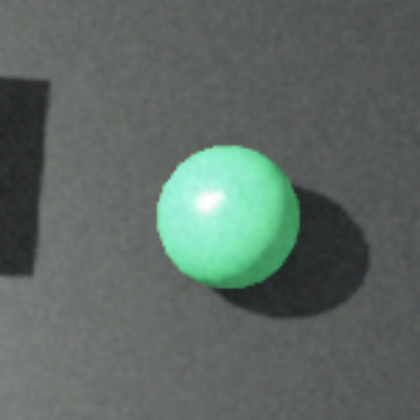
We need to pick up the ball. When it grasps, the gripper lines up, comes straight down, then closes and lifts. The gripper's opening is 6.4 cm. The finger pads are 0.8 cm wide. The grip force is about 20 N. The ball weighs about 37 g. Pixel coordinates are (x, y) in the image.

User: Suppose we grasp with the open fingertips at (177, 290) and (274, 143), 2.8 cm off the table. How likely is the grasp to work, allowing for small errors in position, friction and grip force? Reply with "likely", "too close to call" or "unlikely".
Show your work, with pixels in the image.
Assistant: Way in: clear.
The fingers overlap it by 2.1 cm from their tips.
Width at the pads: 4.7 cm
Once gripped, the pads press on it about 10° from head-on.
Weight: about 37 g
Center of mass: (228, 217), 0.1 cm horizontally from the middle of where it's gripped
The pads can hold that.
Answer: likely
